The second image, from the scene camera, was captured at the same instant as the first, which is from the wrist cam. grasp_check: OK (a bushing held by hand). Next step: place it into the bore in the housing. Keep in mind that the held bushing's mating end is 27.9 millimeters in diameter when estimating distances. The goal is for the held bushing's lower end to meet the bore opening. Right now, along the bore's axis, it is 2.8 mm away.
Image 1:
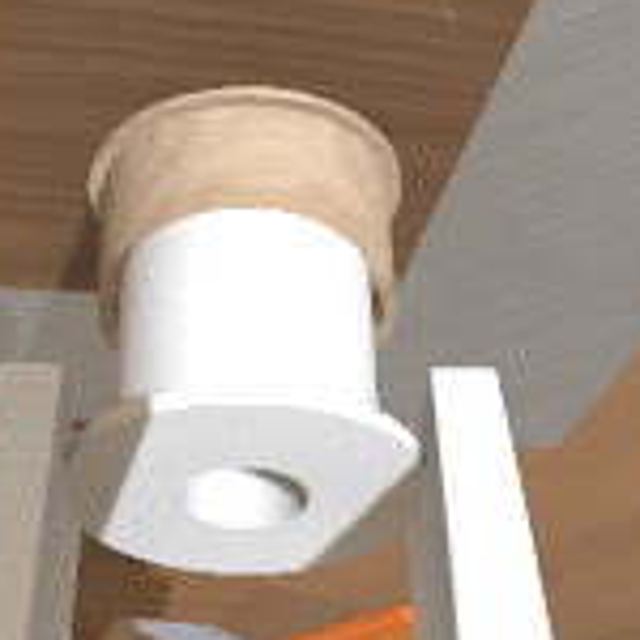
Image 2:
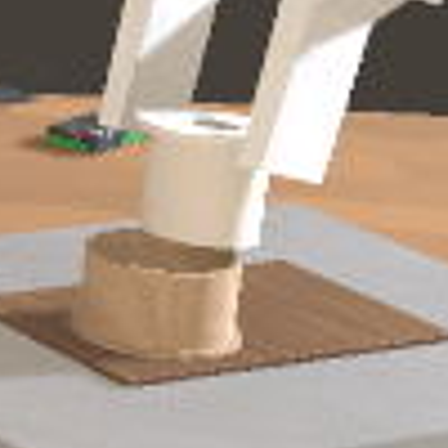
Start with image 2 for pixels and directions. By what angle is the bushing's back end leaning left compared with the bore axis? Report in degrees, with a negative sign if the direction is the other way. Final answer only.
-2.3
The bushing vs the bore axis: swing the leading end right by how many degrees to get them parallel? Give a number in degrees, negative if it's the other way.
2.3
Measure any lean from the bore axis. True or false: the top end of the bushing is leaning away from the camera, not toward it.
True
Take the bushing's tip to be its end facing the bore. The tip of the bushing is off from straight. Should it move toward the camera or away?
away
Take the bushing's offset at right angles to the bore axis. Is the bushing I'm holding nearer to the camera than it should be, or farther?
It's farther than it should be.
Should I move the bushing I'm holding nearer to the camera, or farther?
I should move it nearer.
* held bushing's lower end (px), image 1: (245, 288)
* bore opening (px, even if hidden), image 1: (247, 320)
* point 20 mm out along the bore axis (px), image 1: (249, 471)
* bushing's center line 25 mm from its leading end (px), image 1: (244, 486)
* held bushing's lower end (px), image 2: (197, 233)
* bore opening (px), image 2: (163, 251)
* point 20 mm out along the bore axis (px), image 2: (172, 169)
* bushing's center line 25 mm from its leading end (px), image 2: (213, 130)
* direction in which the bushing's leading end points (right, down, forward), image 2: [-0.11, 0.98, 0.18]
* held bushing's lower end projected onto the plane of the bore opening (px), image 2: (196, 244)
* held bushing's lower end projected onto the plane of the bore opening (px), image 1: (245, 267)
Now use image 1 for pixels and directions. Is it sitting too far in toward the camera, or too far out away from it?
Too far in toward the camera
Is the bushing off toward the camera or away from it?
toward
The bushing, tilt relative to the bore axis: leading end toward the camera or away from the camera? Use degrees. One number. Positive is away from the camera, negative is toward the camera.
4.6
